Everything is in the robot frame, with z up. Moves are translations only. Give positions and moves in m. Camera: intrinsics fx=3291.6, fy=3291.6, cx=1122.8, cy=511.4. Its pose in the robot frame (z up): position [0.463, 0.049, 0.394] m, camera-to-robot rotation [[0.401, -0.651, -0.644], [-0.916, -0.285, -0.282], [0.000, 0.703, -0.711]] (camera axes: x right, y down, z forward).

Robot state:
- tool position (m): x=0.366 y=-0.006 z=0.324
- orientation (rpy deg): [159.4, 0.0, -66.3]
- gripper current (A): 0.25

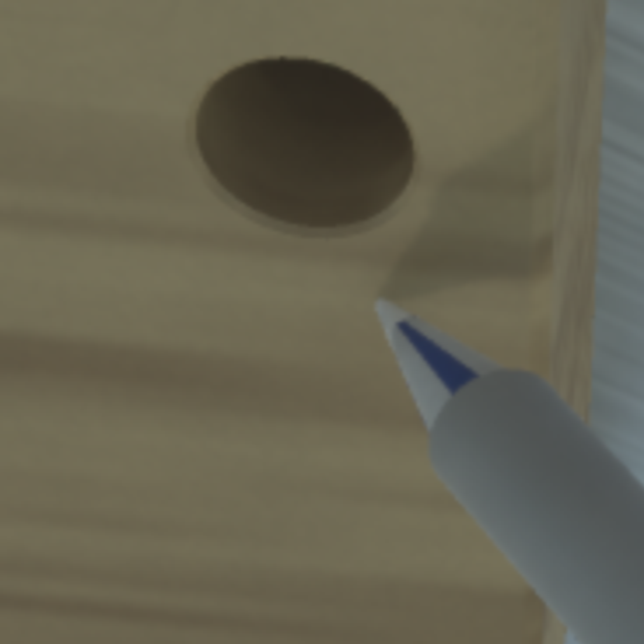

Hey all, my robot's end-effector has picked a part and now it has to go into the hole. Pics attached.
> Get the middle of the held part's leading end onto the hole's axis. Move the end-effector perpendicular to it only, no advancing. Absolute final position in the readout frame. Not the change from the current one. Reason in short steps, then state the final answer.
Now at x=0.366 y=-0.006 z=0.324
Move by x=0.009 y=0.006 z=0.000
x: 0.366 + 0.009 = 0.375
y: -0.006 + 0.006 = 0.000
z: 0.324 + 0.000 = 0.324
=> x=0.375 y=0.000 z=0.324
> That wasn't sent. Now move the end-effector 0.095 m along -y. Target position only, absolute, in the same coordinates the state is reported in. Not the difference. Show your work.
Now at x=0.366 y=-0.006 z=0.324
Move by x=0.000 y=-0.095 z=0.000
x: 0.366 + 0.000 = 0.366
y: -0.006 - 0.095 = -0.101
z: 0.324 + 0.000 = 0.324
=> x=0.366 y=-0.101 z=0.324
